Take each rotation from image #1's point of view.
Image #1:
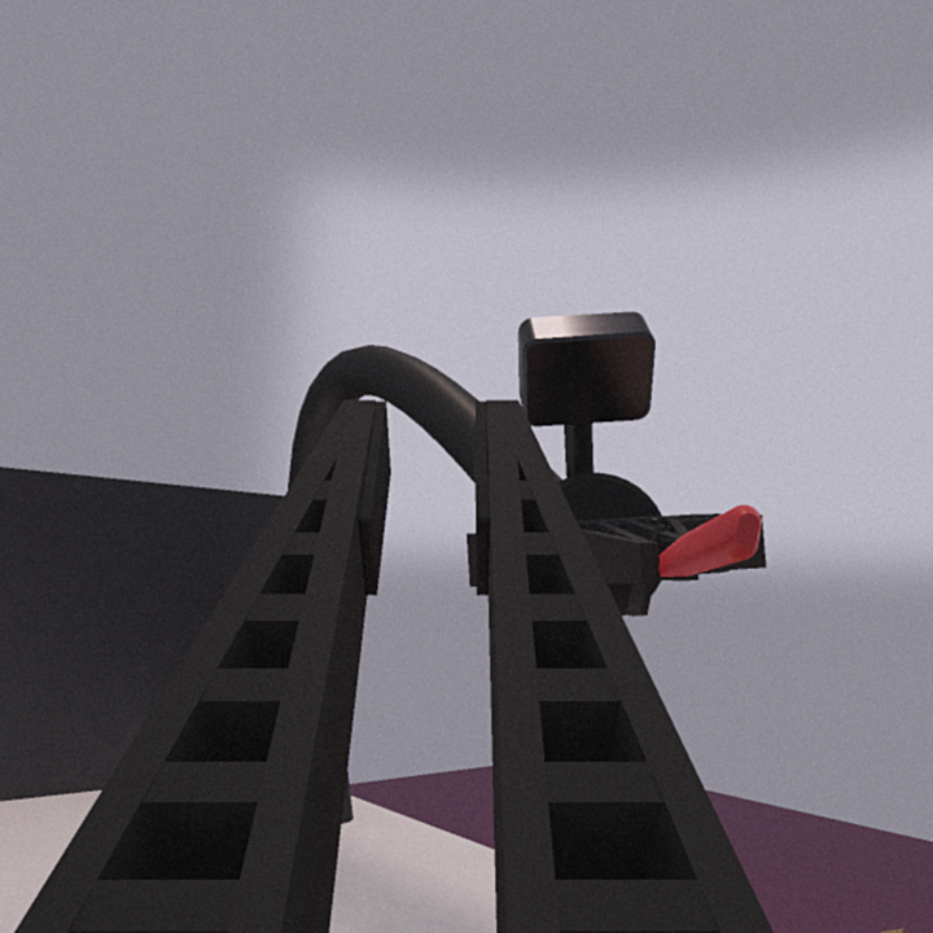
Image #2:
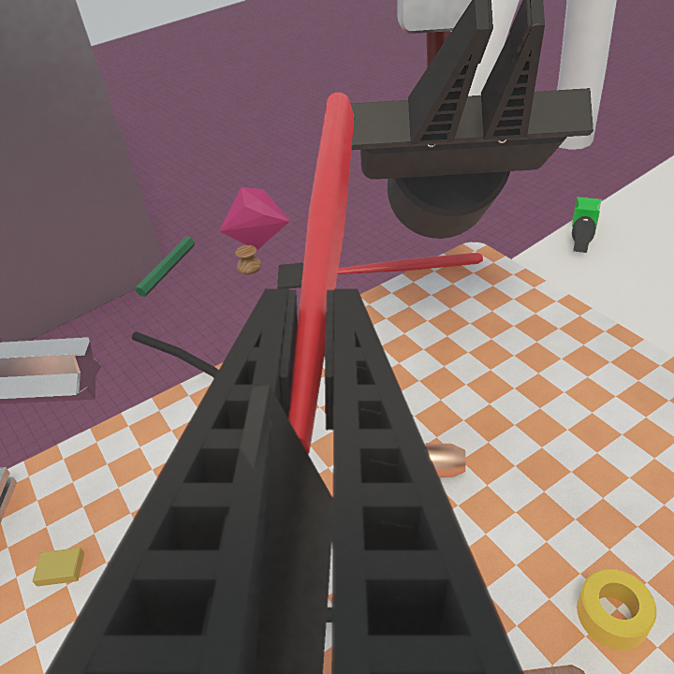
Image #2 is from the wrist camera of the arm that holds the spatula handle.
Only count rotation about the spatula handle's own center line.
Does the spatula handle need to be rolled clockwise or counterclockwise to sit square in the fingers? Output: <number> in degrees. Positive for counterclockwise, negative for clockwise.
+17
